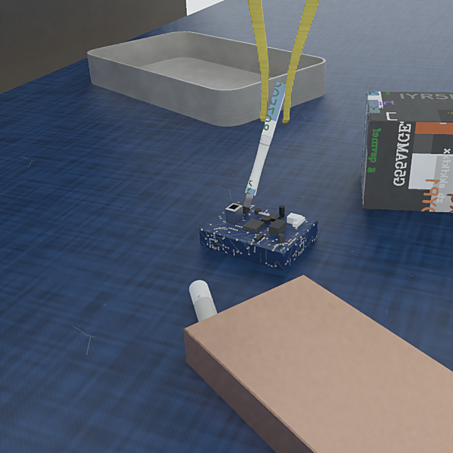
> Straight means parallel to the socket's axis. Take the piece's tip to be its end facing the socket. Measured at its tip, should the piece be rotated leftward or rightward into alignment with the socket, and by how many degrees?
Rightward, 17°
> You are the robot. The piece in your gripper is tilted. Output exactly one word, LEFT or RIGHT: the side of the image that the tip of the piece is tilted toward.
LEFT
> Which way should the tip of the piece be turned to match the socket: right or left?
Right
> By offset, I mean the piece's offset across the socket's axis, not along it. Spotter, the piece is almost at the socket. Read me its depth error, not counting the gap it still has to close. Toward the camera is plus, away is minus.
+2.2 mm
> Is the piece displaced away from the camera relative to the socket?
No
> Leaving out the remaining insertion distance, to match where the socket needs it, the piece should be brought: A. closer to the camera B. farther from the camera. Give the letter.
B
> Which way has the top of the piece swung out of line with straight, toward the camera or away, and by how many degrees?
Away from the camera, 13°
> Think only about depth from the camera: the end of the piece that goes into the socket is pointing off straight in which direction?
Toward the camera
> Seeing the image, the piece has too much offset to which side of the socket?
The right
